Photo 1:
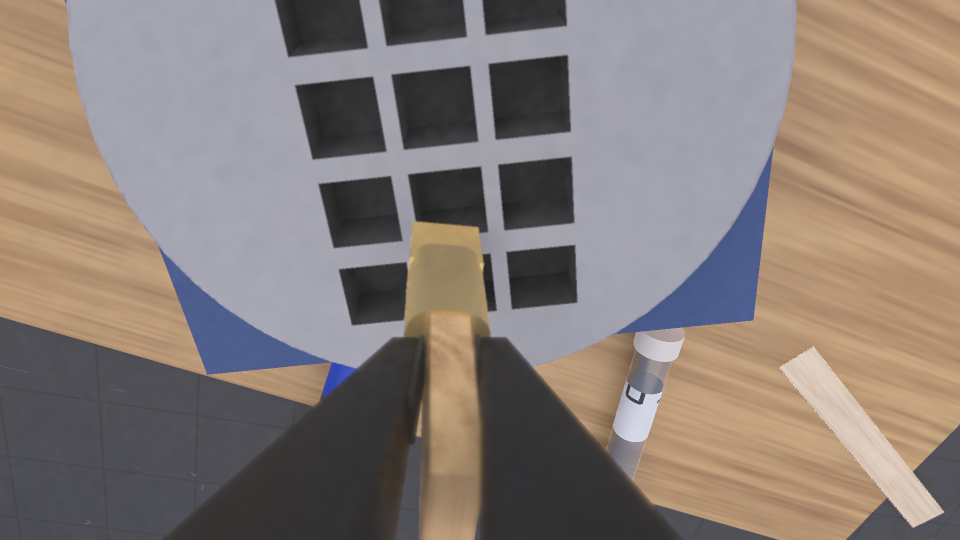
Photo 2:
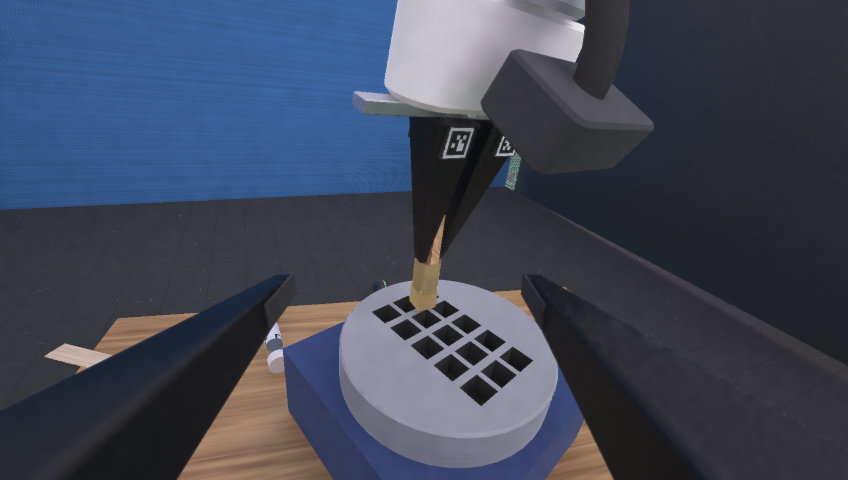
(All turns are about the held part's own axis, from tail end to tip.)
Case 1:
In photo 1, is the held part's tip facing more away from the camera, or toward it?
away

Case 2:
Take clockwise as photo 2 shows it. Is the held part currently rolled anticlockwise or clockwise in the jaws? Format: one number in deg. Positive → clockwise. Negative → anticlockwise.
7
